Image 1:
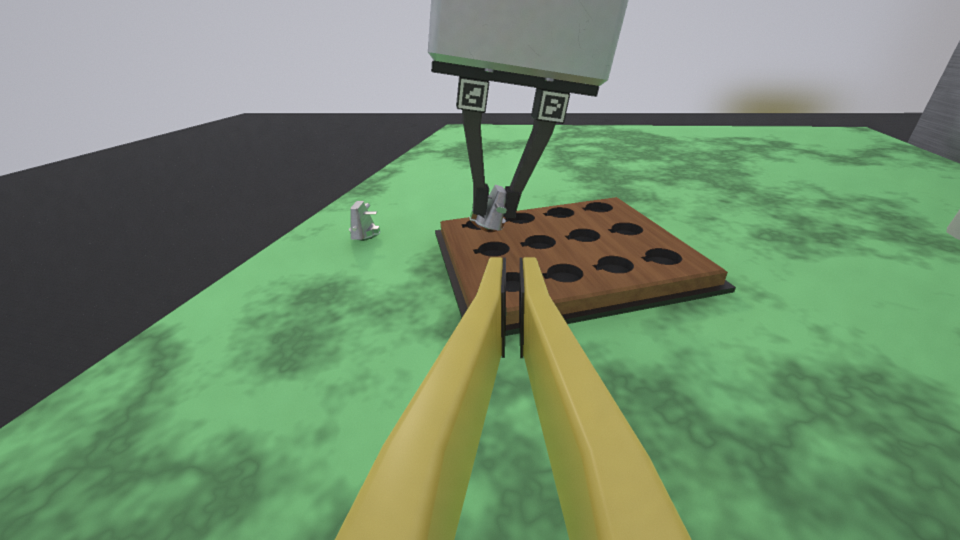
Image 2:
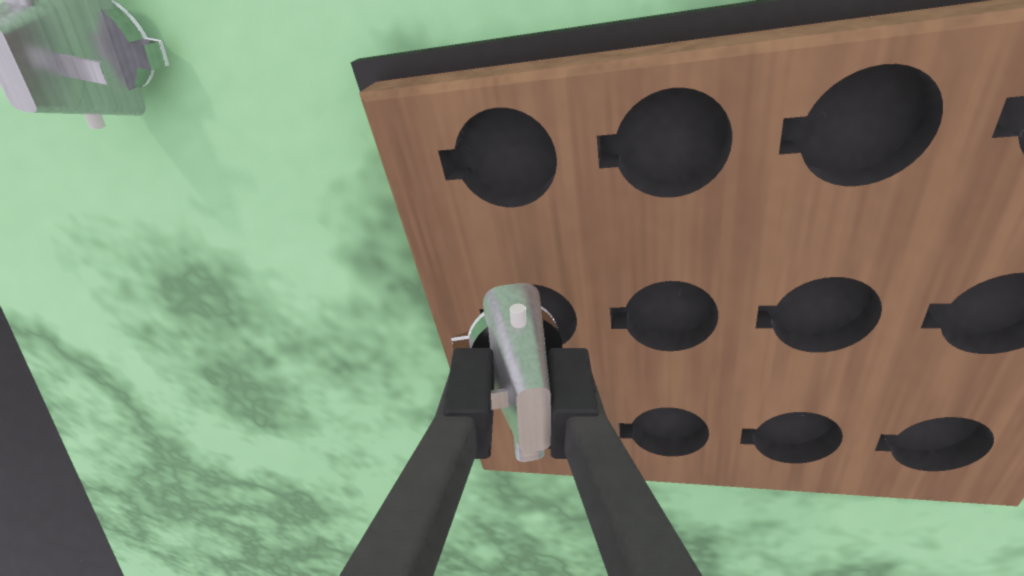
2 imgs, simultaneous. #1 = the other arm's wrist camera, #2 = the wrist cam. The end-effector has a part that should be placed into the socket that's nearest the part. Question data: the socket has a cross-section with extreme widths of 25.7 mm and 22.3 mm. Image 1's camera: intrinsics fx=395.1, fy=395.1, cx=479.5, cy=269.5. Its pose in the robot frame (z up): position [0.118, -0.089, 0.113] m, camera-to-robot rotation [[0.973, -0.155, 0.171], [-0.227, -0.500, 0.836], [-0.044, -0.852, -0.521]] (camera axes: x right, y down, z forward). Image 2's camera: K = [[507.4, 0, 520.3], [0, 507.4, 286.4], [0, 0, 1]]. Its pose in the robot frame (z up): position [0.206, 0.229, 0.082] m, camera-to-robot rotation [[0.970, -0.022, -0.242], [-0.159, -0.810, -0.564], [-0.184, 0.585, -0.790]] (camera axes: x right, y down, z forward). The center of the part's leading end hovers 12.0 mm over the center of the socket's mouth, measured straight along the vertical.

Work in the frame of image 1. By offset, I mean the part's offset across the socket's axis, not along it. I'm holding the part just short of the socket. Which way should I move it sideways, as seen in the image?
Right.
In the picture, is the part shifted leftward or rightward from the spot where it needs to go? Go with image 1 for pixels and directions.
It's shifted leftward.
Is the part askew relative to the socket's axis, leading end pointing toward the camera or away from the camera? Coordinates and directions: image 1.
Toward
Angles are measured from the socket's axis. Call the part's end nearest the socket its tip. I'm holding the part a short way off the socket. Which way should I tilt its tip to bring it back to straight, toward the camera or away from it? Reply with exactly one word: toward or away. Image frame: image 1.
away
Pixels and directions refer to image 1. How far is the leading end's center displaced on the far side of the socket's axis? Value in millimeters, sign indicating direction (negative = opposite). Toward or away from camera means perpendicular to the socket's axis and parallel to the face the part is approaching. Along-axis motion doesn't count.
6.4
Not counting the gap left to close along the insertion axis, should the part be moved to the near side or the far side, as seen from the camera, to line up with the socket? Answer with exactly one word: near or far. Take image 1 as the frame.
near
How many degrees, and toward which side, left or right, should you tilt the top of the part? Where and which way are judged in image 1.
20 degrees, left
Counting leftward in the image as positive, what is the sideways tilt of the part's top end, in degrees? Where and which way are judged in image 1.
-20°
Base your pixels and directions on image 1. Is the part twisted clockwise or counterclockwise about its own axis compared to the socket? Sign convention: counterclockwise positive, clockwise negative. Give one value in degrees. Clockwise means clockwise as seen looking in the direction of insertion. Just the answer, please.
-7
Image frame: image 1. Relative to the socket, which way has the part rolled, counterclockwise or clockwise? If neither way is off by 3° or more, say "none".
Clockwise
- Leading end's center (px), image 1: (486, 229)
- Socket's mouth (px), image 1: (493, 248)
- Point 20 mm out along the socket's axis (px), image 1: (493, 222)
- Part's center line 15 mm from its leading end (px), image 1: (493, 209)
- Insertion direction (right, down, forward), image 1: [0.04, 0.85, 0.52]
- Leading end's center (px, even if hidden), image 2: (509, 327)
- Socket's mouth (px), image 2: (534, 318)
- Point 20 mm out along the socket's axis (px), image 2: (520, 373)
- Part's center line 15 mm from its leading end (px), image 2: (520, 369)
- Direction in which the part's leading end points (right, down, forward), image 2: [-0.17, -0.53, 0.83]
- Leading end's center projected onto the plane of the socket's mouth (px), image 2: (519, 296)
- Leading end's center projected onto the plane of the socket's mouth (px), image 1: (487, 244)
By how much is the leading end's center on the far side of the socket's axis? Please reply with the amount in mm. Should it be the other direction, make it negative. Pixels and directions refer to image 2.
-5.8
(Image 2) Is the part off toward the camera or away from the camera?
toward the camera
